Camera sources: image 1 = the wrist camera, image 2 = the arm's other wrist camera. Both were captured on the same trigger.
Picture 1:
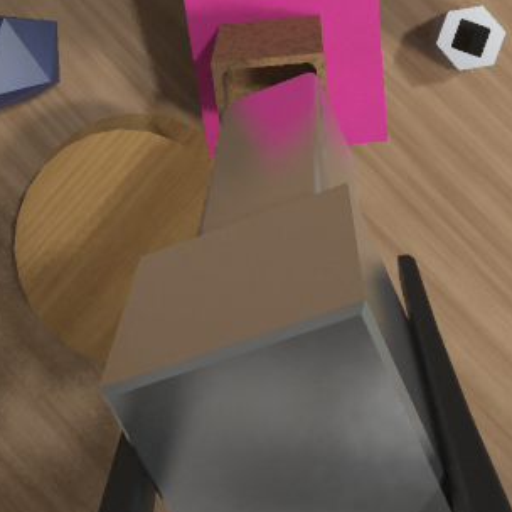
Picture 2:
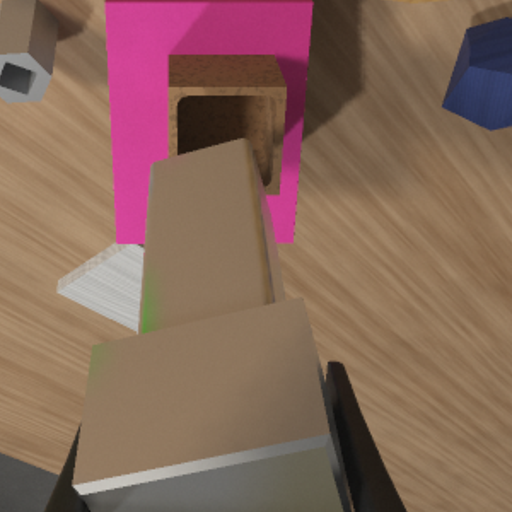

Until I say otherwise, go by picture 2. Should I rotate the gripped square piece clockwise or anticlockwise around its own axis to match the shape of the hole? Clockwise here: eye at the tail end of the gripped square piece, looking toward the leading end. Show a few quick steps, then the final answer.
Across its leading end, its midline runs from [165, 205] to [259, 180]
Matched to the hole, that would run from [163, 193] to [261, 193]
So it's rolled about 17° anticlockwise
Final answer: clockwise
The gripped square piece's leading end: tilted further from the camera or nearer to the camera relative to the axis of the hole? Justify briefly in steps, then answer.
Leading end at [212, 193]
50 mm back along its center line: [219, 326]
If it were straight, that would be at [223, 308]
The difference has a component of 17.6 px further from the camera
At about 4.43 px/mm, that's 17.6 / 4.43 = 4.0 mm
Its tail end leans asin(4.0 / 50) = 5° that way, so its leading end points nearer to the camera
Final answer: nearer
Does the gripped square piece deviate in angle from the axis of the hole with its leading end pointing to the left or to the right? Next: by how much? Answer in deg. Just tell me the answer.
1° right
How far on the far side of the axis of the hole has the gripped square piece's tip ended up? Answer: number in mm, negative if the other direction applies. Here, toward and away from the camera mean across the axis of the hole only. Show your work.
Picture 2: leading end at [212, 193], hole at [225, 143]
Picture 1: leading end at [287, 131], hole at [273, 109]
Let g be the gap along the axis, d the offset away from picture 2's camera, and s the offset to the right in picture 2
s ≈ -5.0 mm
In picture 2 it looks 11.2 mm out along the axis: 0.37 g + 0.93 d + 0.03 s = 11.2
In picture 1 it looks 5.2 mm out along the axis: 0.45 g - 0.85 d + 0.26 s = 5.2
Solving: g = 21.4 mm, d = 3.7 mm
Final answer: 3.7
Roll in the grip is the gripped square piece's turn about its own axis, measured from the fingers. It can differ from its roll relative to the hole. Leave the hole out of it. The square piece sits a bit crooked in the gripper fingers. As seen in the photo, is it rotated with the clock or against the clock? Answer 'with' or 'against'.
against
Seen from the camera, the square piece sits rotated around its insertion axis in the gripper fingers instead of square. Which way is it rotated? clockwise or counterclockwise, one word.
counterclockwise
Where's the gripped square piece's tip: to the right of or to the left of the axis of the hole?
left
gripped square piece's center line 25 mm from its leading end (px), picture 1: [286, 180]
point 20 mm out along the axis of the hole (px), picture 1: [271, 146]
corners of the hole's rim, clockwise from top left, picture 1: [220, 70], [315, 61], [324, 146], [232, 153]
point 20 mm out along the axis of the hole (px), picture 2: [230, 174]
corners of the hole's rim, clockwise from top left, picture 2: [176, 95], [277, 95], [271, 187], [177, 187]
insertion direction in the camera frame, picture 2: [-0.02, -0.51, 0.86]
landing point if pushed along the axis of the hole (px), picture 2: [208, 158]
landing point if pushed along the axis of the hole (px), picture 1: [287, 93]
